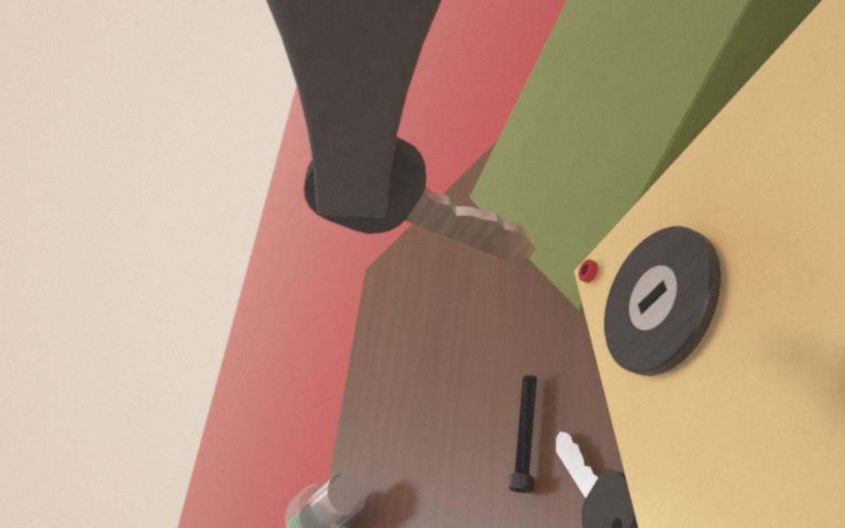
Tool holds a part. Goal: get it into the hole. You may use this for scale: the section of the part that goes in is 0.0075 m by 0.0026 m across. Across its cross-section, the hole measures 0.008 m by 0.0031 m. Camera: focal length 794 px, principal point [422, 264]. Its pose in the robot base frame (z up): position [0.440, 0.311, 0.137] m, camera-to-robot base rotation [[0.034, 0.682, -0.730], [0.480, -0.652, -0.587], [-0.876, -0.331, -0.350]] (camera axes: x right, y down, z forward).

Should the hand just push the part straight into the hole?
Yes. It's lined up and straight, so slide it straight in.
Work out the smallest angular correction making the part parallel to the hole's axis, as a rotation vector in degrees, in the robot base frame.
[0, 0, 0]
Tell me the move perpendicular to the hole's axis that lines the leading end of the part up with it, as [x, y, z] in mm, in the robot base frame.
[0.1, 0.1, 0.0]
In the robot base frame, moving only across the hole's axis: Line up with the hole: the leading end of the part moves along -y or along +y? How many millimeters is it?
+y, 0.1 mm
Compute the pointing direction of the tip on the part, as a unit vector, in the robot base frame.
[0.00, 0.00, -1.00]
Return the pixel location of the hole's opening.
[652, 297]
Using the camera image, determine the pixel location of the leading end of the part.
[532, 248]
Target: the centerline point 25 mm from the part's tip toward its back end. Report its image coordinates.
[413, 200]
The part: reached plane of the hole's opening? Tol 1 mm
No
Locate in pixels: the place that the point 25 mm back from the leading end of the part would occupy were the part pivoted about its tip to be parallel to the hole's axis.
[413, 200]
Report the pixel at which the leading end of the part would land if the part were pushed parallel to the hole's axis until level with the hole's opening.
[651, 297]
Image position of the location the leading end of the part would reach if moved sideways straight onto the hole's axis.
[532, 248]
